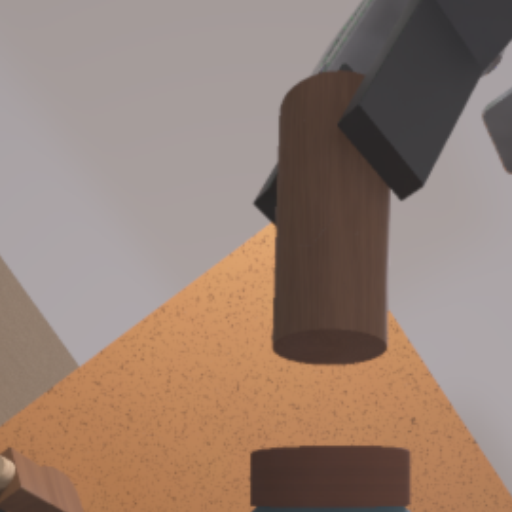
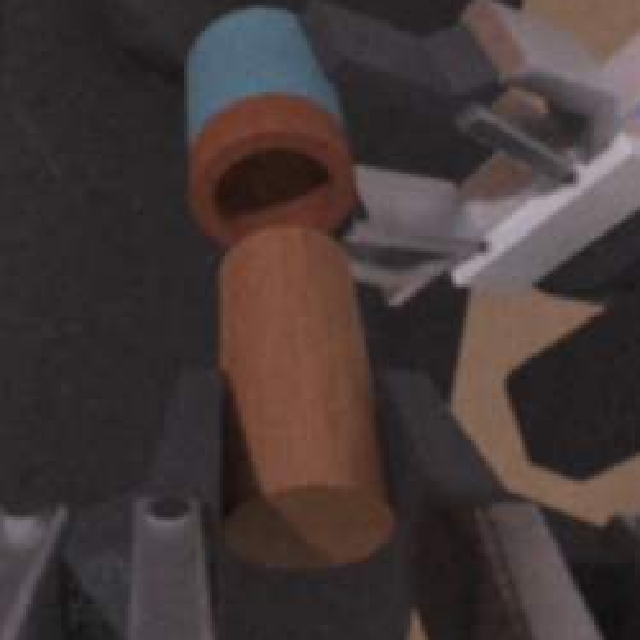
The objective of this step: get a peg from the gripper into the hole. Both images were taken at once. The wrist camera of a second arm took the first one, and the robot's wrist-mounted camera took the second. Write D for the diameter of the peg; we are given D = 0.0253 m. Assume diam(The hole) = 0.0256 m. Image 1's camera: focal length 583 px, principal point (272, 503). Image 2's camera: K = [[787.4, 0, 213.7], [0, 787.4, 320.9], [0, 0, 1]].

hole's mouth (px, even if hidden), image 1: (329, 451)
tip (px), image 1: (329, 349)
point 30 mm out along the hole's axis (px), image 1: (328, 315)
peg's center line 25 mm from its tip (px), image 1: (332, 238)
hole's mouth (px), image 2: (273, 196)
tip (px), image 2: (284, 276)
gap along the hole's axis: 0.0227 m
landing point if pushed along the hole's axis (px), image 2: (273, 196)
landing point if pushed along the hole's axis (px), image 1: (329, 451)
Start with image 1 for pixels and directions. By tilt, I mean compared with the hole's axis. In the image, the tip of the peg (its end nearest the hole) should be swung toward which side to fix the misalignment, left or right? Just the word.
right
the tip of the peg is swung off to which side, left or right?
left
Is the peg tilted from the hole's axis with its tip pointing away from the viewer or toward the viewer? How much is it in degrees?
4° toward
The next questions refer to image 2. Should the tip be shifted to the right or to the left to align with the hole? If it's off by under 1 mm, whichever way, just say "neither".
neither
